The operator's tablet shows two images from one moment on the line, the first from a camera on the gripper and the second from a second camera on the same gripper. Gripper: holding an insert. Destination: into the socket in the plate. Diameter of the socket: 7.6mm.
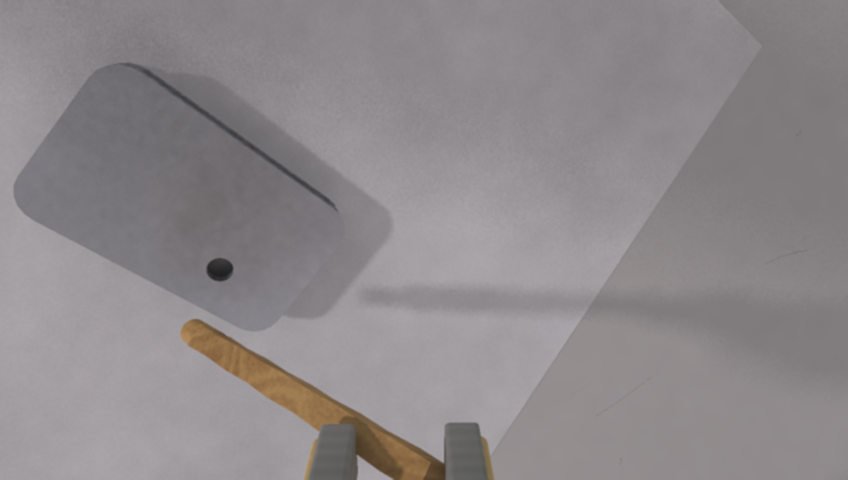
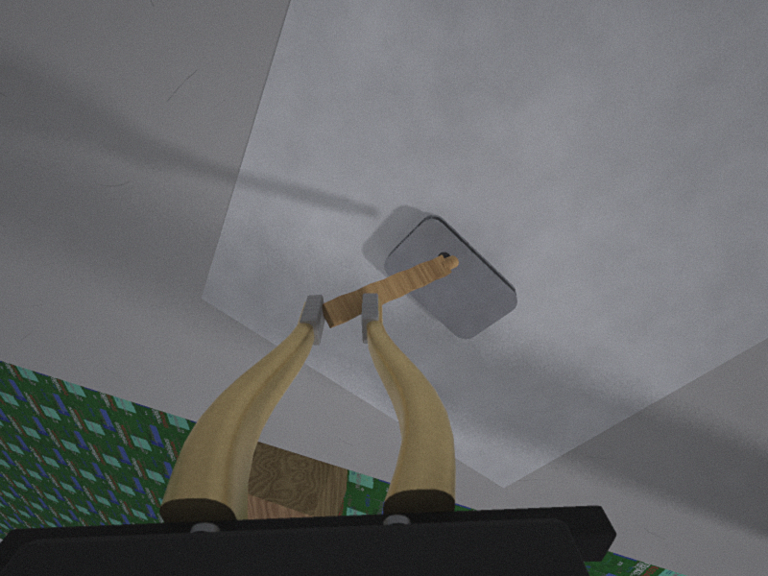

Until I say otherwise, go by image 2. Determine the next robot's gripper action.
Tilt the insert's tail end 34.5° right and 4.9° to the near side, pivoting on its tip. Shift the insert 0.006 m left and 0.008 m to the far side. Then guide it straight in.
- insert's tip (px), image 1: [192, 330]
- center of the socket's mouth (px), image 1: [220, 269]
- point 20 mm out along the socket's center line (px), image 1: [216, 300]
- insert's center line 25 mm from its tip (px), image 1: [249, 365]
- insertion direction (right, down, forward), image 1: [-0.30, -0.35, 0.89]
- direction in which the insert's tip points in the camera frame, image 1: [-0.79, -0.23, 0.57]
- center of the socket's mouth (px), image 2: [444, 257]
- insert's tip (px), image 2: [453, 261]
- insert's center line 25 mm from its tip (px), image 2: [421, 275]
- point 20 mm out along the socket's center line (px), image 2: [440, 272]
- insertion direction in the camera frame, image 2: [0.25, -0.47, 0.84]
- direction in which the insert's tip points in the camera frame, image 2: [0.76, -0.32, 0.57]
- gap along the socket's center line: 0.021 m
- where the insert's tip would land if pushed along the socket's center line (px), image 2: [456, 246]
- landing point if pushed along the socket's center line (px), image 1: [199, 295]
